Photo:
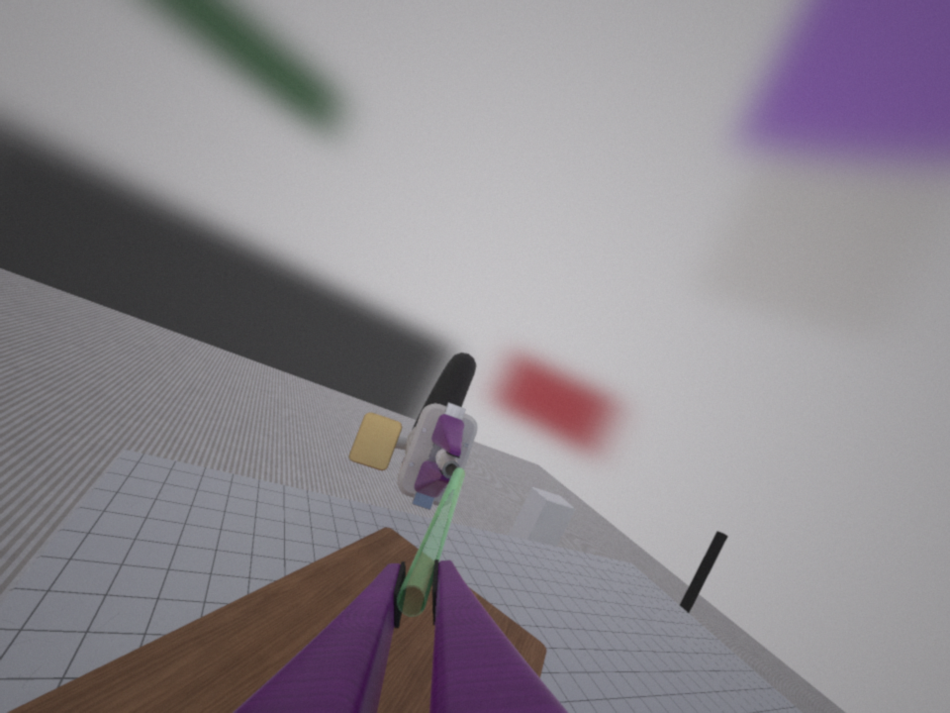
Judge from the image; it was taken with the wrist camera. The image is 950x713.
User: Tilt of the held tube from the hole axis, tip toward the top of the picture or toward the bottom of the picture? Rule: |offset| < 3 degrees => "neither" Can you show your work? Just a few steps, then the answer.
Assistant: Tip at (459, 473)
50 mm back along its center line: (451, 493)
If it were straight, that would be at (471, 495)
The difference has a component of 1.9 px toward the top of the picture
At about 1.98 px/mm, that's 1.9 / 1.98 = 1.0 mm
Its rear end leans asin(1.0 / 50) = 1° that way, so its tip points toward the bottom of the picture
So: neither
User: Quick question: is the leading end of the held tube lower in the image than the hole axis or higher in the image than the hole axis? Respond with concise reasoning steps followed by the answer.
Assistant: Tip at (459, 473), hole at (451, 469)
Gap along the axis ≈ 29.8 mm
Pushed straight in, it lands at (453, 464)
Its miss has a component of 5.1 px toward the top of the picture
Scale that way ≈ 1.42 px/mm
Offset = 5.1 / 1.42 = 3.6 mm
So: higher
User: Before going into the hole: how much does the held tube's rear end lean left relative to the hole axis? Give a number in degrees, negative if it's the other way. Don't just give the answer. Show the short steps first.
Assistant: Tip at (459, 473)
50 mm back along its center line: (451, 493)
If it were straight, that would be at (471, 495)
The difference has a component of 19.7 px left
At about 1.92 px/mm, that's 19.7 / 1.92 = 10.3 mm
Its rear end leans asin(10.3 / 50) = 12° that way, so its tip points right
So: +12
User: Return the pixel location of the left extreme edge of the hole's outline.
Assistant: (445, 469)
